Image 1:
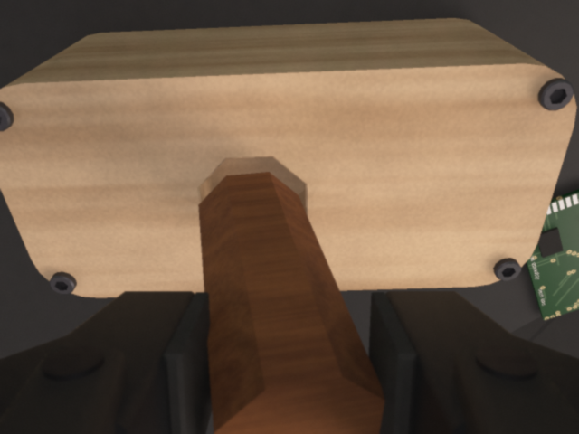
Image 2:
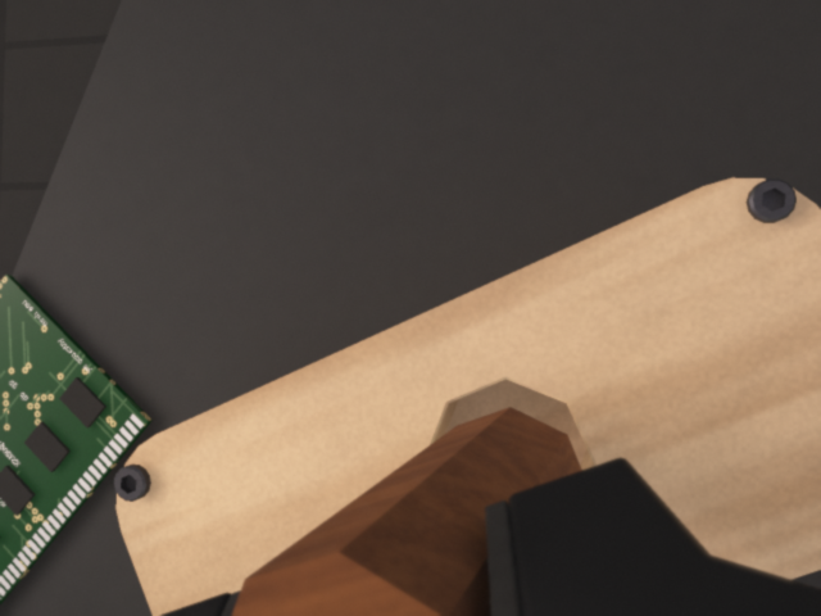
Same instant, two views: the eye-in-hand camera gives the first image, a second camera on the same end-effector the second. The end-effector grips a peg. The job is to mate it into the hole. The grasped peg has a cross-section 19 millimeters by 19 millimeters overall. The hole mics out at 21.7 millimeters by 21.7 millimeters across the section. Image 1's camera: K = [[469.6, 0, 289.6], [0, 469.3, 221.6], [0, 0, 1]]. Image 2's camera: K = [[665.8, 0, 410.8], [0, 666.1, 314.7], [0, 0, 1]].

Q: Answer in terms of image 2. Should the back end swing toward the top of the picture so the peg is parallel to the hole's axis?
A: Yes

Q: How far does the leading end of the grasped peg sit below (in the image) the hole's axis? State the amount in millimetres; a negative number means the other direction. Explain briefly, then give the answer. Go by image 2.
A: Tip at (510, 484), hole at (507, 462)
Gap along the axis ≈ 7.0 mm
Pushed straight in, it lands at (513, 473)
Its miss has a component of 10.1 px toward the bottom of the picture
Scale that way ≈ 7.12 px/mm
Offset = 10.1 / 7.12 = 1.4 mm
Final answer: 1.4

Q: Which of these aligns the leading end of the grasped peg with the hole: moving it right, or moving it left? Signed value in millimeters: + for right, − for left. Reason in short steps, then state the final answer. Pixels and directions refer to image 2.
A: Tip at (510, 484), hole at (507, 462)
Gap along the axis ≈ 7.0 mm
Pushed straight in, it lands at (513, 473)
Its miss has a component of 5.6 px right
Scale that way ≈ 7.17 px/mm
Offset = 5.6 / 7.17 = 0.8 mm
Final answer: -0.8

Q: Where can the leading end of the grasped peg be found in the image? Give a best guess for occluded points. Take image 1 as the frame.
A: (250, 217)

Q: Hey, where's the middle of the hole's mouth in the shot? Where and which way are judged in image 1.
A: (253, 205)

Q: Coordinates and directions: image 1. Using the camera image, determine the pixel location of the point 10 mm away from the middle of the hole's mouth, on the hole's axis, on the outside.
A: (250, 233)

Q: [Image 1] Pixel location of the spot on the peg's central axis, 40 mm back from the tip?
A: (290, 387)

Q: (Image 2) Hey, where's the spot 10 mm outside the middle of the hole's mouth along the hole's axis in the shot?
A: (502, 478)

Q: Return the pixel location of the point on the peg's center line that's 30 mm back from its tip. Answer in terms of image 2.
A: (431, 588)

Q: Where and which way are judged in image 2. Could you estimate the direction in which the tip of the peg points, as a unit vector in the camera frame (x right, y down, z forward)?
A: [0.37, -0.07, 0.93]

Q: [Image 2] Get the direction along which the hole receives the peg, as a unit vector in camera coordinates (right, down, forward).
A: [0.20, 0.01, 0.98]

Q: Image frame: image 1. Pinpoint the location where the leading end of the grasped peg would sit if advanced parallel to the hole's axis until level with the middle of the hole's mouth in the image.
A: (252, 199)
